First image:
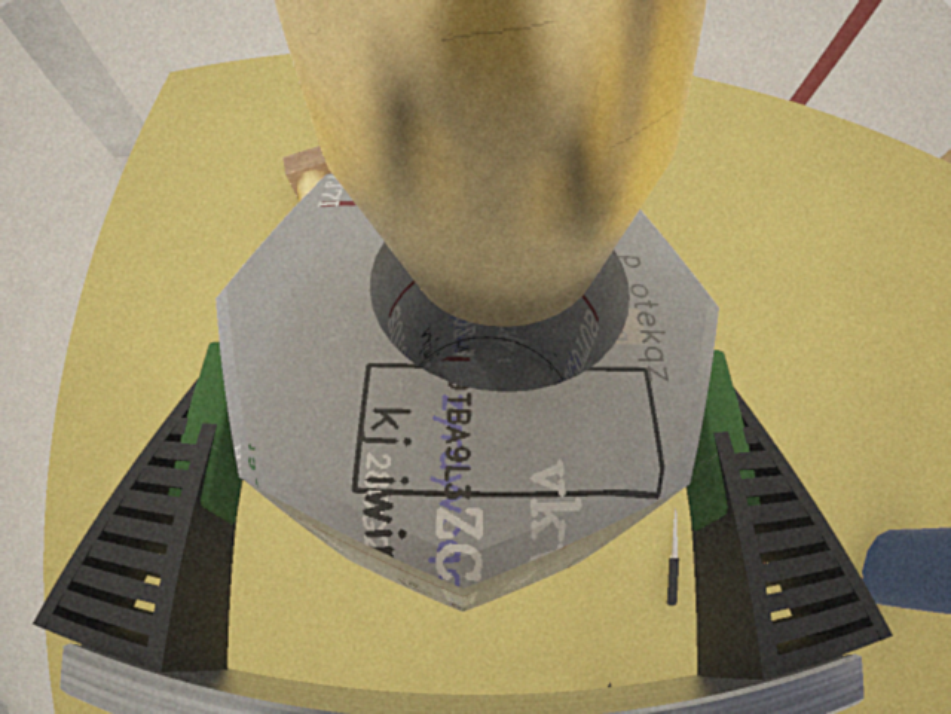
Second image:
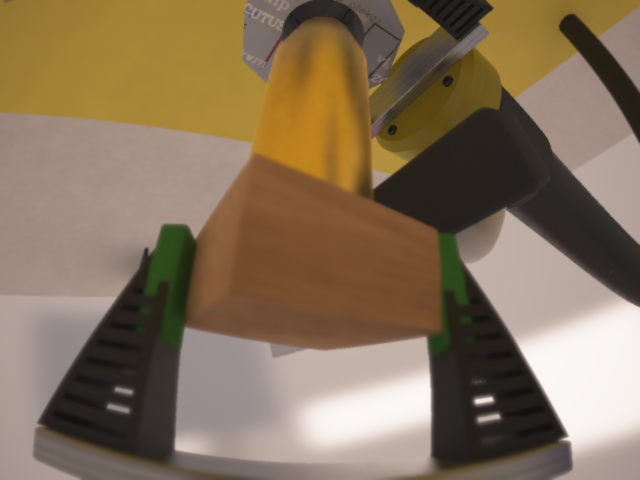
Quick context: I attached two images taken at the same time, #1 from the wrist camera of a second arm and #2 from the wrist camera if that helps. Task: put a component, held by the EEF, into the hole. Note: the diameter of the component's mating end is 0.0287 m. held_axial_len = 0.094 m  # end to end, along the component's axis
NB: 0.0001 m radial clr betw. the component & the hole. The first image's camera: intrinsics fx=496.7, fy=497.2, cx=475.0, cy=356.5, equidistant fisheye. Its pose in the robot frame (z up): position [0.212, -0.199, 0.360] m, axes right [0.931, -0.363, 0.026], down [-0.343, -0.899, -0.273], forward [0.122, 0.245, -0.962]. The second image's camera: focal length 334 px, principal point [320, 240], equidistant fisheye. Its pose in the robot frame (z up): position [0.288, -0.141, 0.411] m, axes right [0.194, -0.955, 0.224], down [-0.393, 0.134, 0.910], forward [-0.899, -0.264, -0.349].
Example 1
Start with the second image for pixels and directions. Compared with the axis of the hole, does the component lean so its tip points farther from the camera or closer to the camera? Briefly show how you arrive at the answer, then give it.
If it were straight, the component would be seen about 26° from end-on
It's seen about 31° from end-on
Its back end leans 31 - 26 = 5° farther from the camera, so its tip points closer to the camera
=> Closer

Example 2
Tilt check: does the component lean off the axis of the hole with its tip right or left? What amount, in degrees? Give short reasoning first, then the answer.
Tip at [322, 40]
50 mm back along its center line: [312, 146]
If it were straight, that would be at [322, 134]
The difference has a component of 10.0 px left
At about 4.21 px/mm, that's 10.0 / 4.21 = 2.4 mm
Its back end leans asin(2.4 / 50) = 3° that way, so its tip points right
=> Right, 3°

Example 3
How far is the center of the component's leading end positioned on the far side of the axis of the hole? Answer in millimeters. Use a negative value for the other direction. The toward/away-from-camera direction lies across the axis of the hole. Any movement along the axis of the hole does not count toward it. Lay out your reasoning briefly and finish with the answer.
The second image: tip at [322, 40], hole at [322, 35]
The first image: tip at [504, 250], hole at [501, 274]
Let g be the gap along the axis, d the offset away from the second image's camera, and s the offset to the right in the second image
s ≈ 0.0 mm
In the second image it looks 1.5 mm out along the axis: 0.43 g + 0.9 d = 1.5
In the first image it looks 2.6 mm out along the axis: 0.66 g - 0.46 d - 0.59 s = 2.6
Solving: g = 3.8 mm, d = -0.2 mm
=> -0.2
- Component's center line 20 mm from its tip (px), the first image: [496, 74]
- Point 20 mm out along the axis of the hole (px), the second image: [322, 62]
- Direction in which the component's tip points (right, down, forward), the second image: [0.06, -0.91, 0.42]
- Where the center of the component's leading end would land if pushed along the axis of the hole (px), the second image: [323, 35]
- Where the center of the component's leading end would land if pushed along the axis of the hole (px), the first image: [502, 274]
